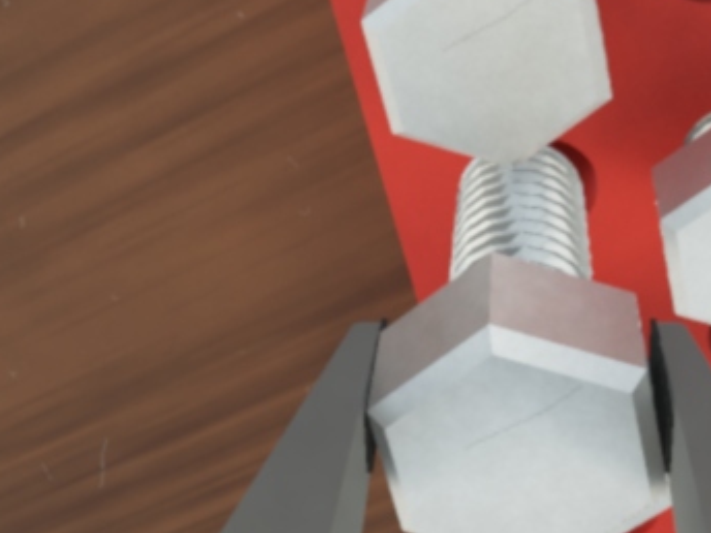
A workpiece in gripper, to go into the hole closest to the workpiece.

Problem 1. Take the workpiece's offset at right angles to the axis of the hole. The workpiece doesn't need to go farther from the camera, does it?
Yes, it does.

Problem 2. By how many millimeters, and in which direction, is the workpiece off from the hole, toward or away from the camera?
9.5 mm toward the camera

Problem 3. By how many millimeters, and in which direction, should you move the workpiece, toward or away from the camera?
9.5 mm away from the camera

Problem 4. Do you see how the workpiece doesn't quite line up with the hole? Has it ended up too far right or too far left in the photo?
It's ended up too far left.

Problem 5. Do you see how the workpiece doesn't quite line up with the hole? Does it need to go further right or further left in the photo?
It needs to go further right.

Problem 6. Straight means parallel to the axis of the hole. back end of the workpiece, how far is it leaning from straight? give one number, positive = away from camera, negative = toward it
-3°

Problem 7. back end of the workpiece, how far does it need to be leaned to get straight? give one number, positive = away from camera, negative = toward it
+3°
